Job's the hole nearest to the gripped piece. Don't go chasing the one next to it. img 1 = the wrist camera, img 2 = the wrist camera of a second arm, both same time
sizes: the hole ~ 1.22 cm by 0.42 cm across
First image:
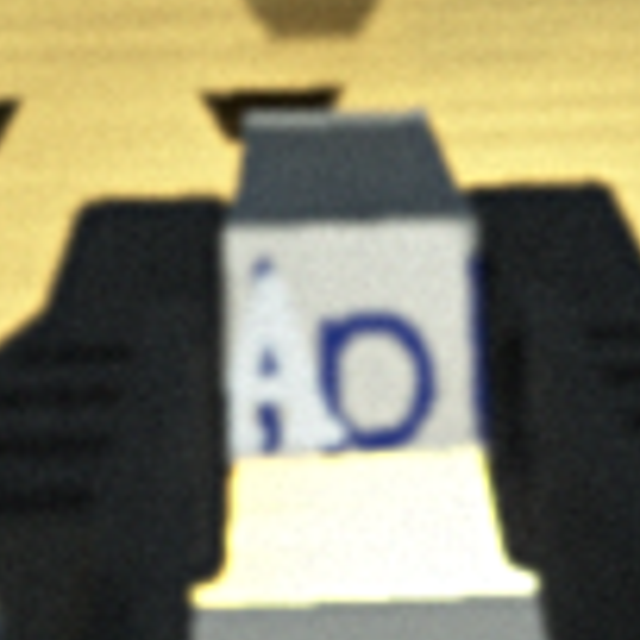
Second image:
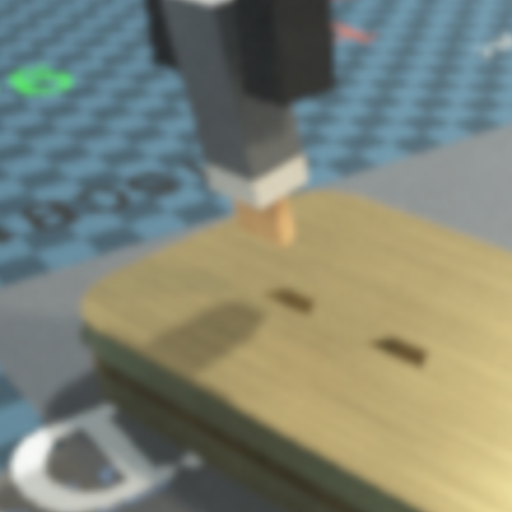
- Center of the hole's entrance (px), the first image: (272, 114)
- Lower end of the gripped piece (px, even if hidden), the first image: (335, 165)
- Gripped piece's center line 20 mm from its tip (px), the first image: (342, 229)
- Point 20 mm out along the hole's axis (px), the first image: (268, 196)
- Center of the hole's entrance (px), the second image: (292, 299)
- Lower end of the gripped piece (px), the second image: (270, 234)
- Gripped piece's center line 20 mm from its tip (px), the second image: (246, 127)
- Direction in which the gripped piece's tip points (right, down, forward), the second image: [0.06, 0.80, 0.60]
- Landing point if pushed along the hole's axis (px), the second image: (277, 289)
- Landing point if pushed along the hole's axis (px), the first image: (332, 123)

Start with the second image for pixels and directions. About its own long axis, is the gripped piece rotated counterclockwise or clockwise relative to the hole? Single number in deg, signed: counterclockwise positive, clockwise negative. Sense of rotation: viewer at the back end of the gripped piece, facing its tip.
0

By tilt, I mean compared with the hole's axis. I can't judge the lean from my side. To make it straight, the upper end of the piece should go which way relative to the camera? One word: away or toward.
away

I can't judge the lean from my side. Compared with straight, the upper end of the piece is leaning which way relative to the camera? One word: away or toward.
toward

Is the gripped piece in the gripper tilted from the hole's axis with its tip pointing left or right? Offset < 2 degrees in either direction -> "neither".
Right

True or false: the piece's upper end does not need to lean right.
false

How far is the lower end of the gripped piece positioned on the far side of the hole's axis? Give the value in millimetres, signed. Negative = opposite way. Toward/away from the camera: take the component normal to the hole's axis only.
4.2

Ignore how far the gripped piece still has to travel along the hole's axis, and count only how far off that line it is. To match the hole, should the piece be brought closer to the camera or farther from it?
Closer
